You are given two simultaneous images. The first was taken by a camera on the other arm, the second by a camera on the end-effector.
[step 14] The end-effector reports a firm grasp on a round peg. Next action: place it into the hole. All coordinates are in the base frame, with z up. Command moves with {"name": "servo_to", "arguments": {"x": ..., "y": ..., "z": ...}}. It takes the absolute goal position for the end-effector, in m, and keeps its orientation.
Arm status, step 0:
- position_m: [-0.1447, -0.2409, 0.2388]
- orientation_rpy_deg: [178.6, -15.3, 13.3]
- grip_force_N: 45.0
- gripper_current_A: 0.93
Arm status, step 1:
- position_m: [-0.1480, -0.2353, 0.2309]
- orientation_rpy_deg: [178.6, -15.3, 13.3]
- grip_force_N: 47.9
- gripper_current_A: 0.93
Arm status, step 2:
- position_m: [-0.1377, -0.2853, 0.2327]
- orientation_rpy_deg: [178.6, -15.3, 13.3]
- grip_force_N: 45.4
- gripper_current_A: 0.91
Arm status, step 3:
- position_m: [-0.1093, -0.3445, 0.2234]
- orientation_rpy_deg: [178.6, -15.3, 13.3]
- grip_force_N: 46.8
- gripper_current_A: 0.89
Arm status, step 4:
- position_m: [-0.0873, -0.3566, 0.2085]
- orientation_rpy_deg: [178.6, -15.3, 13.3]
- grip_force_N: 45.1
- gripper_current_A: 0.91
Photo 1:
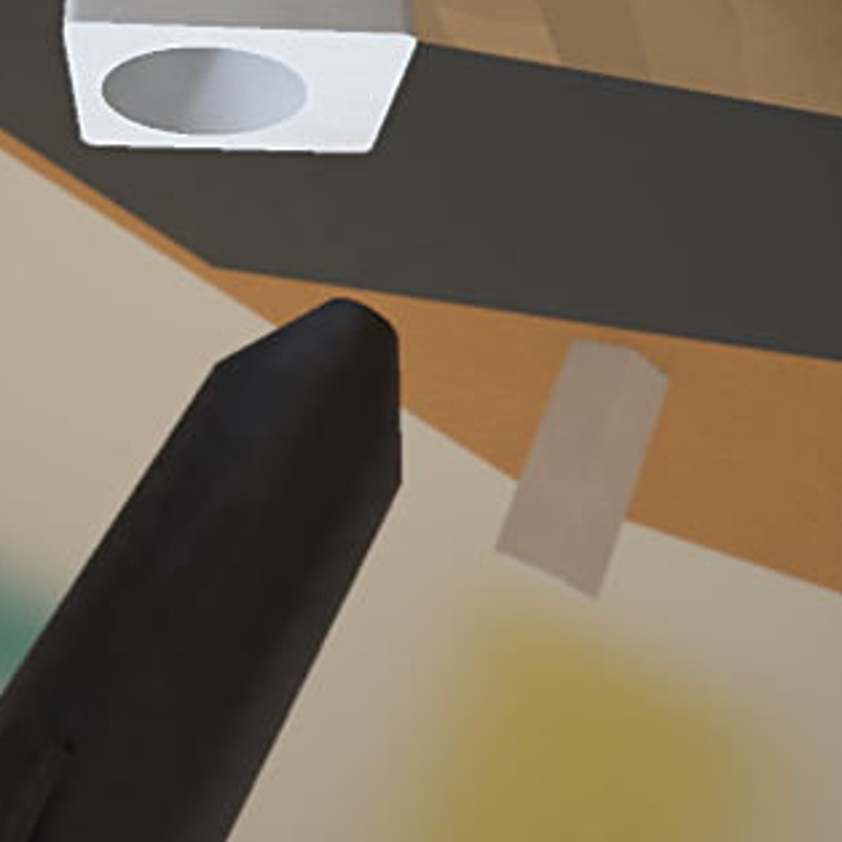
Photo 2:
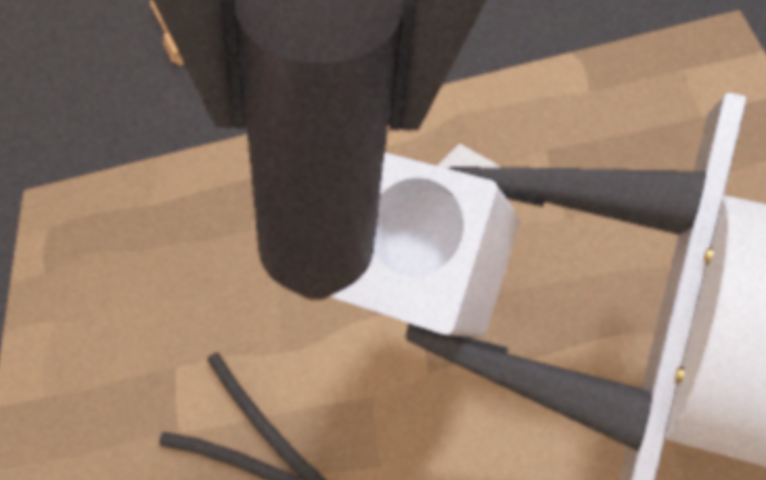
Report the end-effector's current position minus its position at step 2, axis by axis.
[0.0504, -0.0713, -0.0242]
